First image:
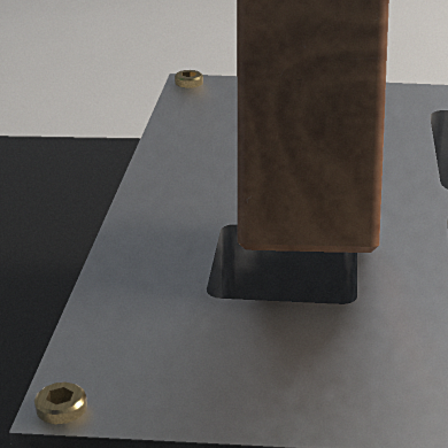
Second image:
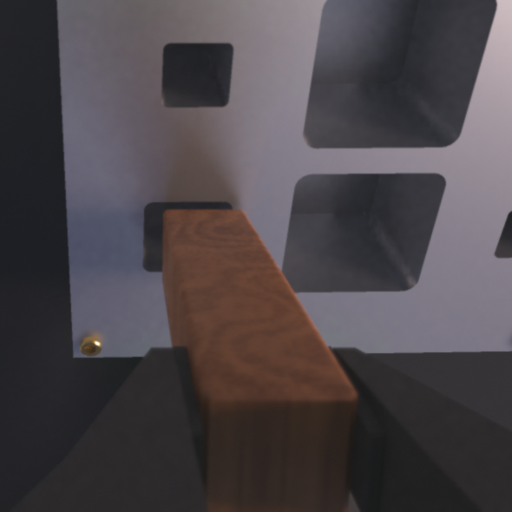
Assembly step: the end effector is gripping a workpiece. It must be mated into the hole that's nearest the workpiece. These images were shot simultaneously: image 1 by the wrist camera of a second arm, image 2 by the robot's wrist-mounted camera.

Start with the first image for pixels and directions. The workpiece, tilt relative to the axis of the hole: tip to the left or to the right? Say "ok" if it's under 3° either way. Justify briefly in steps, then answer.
Tip at [310, 239]
30 mm back along its center line: [313, 50]
If it were straight, that would be at [316, 61]
The difference has a component of 2.5 px to the left
At about 6.59 px/mm, that's 2.5 / 6.59 = 0.4 mm
Its tail end leans asin(0.4 / 30) = 1° that way, so its tip points to the right
Answer: ok
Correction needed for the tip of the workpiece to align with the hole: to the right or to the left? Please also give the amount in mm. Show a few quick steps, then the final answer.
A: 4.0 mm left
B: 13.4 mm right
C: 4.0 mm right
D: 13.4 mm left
Tip at [310, 239], hole at [285, 261]
Gap along the axis ≈ 4.5 mm
Pushed straight in, it lands at [309, 262]
Its miss has a component of 23.8 px to the right
Scale that way ≈ 5.95 px/mm
Offset = 23.8 / 5.95 = 4.0 mm
Answer: A
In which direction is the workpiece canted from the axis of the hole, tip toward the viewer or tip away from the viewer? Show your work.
If it were straight, the workpiece would be seen about 60° from end-on
It's seen about 79° from end-on
Its tail end leans 79 - 60 = 19° away from the viewer, so its tip points toward the viewer
Answer: toward
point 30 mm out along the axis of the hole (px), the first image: [288, 90]
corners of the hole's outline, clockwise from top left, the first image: [221, 223], [357, 229], [357, 305], [204, 297]
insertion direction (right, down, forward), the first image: [-0.02, 0.82, 0.57]
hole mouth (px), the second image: [186, 237]
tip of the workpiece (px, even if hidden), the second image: [202, 247]
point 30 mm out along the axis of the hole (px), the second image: [198, 311]
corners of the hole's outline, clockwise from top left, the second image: [144, 202], [233, 201], [226, 271], [142, 272]
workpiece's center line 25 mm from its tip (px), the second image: [214, 280]
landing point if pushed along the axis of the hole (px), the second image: [200, 237]
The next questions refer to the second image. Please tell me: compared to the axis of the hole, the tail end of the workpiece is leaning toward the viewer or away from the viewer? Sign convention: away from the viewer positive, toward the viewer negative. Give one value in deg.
-18
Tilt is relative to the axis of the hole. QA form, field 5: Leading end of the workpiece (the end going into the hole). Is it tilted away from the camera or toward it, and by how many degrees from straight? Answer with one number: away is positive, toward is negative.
18°
